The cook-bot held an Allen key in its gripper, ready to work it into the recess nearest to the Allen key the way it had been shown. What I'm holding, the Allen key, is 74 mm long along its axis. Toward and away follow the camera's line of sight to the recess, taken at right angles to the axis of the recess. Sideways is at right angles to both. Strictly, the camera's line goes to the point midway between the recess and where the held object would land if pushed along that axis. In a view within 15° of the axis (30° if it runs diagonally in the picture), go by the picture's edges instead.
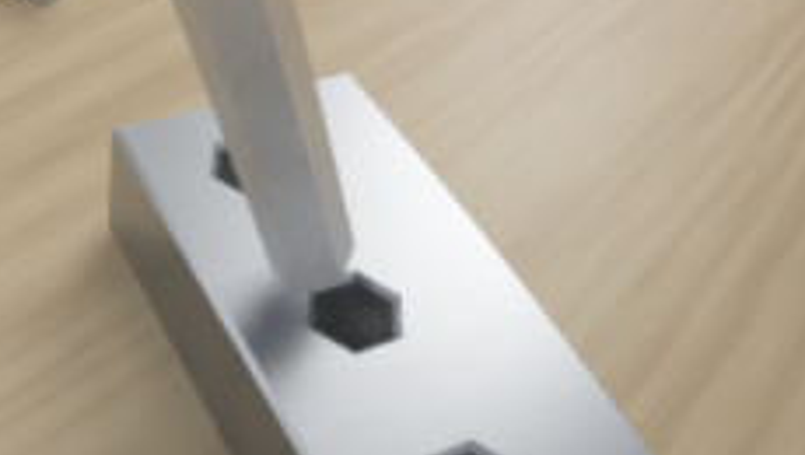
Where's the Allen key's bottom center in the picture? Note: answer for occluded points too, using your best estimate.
[313, 258]

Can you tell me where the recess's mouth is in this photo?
[355, 310]

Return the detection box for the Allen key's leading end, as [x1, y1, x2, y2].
[278, 228, 349, 289]

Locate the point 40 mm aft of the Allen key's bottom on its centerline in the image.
[235, 7]

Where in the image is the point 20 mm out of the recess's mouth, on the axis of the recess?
[392, 181]

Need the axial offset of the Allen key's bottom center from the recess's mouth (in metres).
0.003 m

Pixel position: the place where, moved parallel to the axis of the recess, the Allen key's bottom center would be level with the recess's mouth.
[309, 277]

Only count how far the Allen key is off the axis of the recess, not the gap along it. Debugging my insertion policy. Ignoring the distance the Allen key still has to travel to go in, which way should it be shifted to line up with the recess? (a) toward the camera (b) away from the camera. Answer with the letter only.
a

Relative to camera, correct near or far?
Near

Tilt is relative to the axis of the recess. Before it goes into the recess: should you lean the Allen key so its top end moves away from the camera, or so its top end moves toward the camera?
away

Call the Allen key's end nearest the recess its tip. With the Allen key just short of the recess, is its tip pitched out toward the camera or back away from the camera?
Back away from the camera

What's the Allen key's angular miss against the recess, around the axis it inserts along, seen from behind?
18.4 degrees clockwise

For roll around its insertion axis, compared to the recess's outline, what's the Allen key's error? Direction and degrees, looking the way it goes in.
Clockwise 18.4°

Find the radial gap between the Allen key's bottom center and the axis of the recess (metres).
0.007 m
